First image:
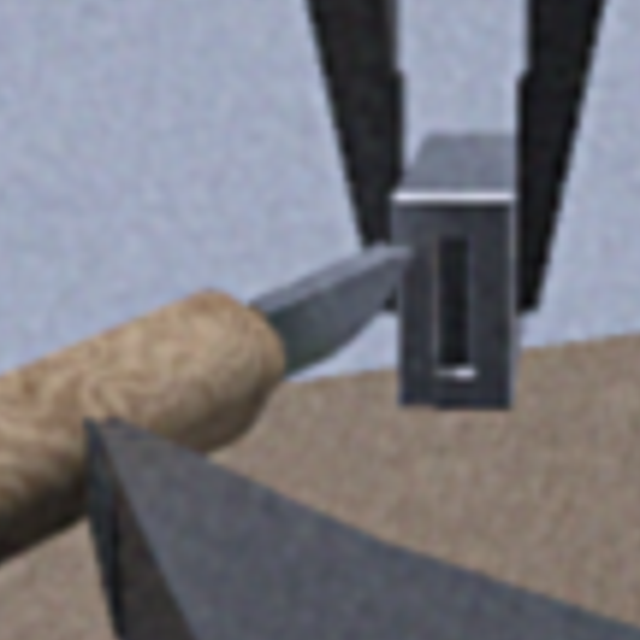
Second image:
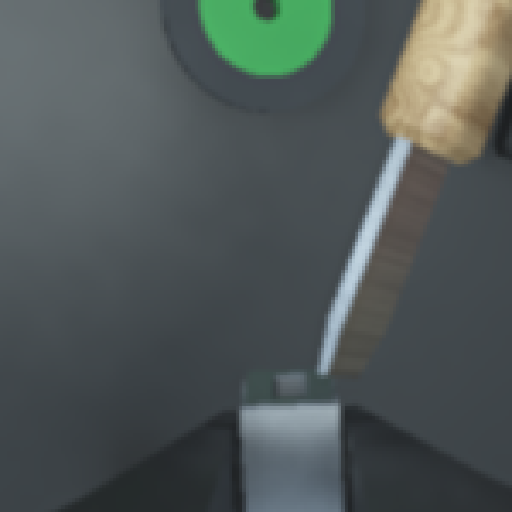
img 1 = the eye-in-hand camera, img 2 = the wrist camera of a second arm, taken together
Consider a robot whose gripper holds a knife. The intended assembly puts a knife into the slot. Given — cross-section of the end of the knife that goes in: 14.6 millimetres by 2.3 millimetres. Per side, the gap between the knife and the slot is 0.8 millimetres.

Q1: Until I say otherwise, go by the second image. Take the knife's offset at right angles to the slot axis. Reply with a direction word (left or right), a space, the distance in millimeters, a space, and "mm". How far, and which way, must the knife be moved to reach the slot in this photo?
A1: left 7.4 mm

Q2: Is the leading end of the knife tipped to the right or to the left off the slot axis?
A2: left

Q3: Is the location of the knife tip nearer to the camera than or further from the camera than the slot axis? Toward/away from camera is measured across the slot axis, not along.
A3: nearer

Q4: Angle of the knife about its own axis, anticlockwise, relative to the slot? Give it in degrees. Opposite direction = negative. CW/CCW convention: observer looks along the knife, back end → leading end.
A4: -31

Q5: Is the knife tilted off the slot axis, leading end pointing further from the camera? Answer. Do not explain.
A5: no

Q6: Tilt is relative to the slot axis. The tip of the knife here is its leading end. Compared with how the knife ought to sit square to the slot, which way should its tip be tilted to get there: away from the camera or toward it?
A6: Away from the camera
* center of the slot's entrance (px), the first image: (454, 304)
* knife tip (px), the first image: (389, 285)
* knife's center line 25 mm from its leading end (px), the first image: (279, 337)
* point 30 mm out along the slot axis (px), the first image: (435, 369)
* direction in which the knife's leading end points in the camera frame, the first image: [0.52, -0.30, 0.80]
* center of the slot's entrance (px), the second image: (289, 385)
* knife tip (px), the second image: (339, 375)
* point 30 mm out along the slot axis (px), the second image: (278, 181)
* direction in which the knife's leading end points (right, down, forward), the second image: [-0.37, 0.92, 0.16]
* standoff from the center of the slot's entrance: 1.7 mm
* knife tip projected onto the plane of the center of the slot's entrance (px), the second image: (339, 387)
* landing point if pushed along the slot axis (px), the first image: (391, 282)

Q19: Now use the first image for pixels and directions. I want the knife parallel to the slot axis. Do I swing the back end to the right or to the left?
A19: right
